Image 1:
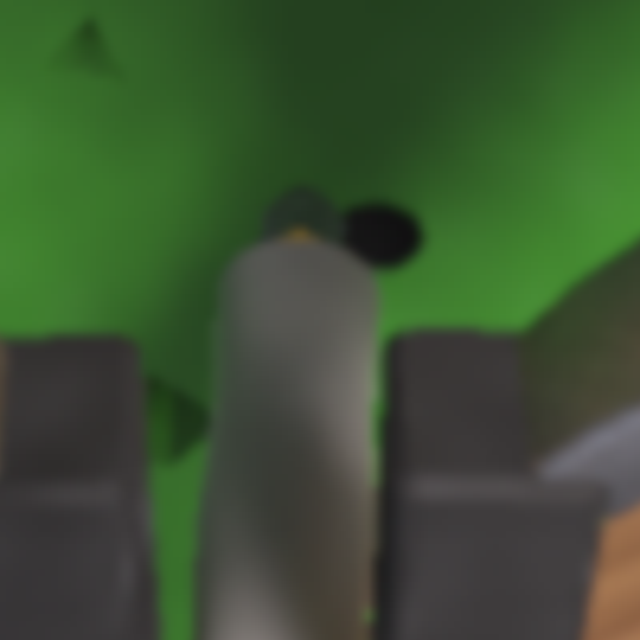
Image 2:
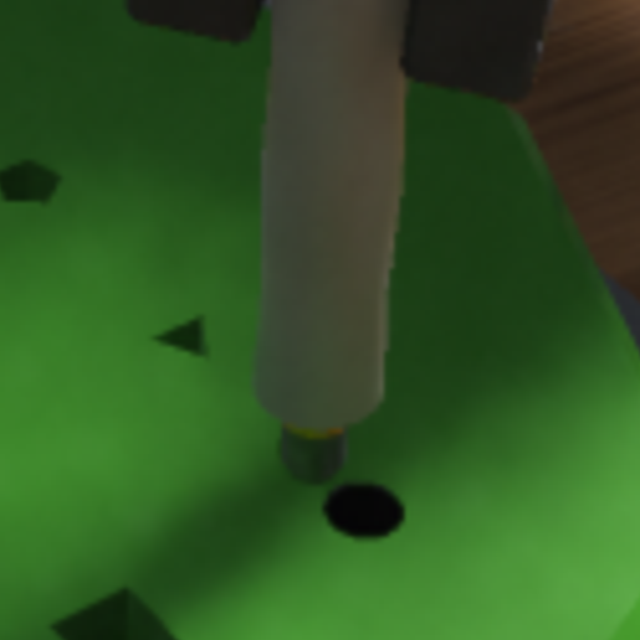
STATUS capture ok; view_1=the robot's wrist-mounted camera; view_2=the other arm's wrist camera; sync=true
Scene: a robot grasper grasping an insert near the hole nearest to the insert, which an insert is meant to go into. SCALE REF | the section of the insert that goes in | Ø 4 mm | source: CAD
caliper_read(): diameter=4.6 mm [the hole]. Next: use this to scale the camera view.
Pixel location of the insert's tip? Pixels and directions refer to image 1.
(304, 206)
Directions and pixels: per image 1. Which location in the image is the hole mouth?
(377, 238)
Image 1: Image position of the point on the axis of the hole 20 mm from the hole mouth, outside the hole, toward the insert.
(385, 535)
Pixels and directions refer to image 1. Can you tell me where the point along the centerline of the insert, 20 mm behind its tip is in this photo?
(286, 503)
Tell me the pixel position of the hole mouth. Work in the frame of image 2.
(363, 510)
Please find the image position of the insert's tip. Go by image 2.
(312, 469)
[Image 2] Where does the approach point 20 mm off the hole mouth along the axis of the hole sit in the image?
(399, 248)
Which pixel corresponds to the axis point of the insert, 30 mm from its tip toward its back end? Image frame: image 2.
(339, 51)
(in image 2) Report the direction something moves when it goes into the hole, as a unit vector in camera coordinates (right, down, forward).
[-0.05, 0.65, 0.76]
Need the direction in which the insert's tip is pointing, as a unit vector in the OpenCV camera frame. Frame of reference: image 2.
[-0.01, 0.66, 0.75]
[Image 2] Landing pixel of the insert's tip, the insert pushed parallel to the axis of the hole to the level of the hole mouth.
(311, 472)
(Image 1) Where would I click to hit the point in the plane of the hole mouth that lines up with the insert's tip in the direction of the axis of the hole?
(304, 203)
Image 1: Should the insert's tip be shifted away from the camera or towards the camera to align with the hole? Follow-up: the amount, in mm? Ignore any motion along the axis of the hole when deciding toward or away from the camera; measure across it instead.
away, 2 mm
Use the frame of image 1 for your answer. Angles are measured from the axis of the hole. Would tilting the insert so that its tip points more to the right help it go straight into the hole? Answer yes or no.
no
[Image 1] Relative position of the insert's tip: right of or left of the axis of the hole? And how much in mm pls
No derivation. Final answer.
left, 4 mm
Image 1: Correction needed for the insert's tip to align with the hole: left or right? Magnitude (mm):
right, 4 mm
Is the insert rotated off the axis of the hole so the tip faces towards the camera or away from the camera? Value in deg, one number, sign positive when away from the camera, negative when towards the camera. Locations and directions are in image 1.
0
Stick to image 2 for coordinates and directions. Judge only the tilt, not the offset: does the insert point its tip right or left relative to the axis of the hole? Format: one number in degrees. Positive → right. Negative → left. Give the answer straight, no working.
2
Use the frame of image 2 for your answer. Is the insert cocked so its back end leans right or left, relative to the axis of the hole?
left
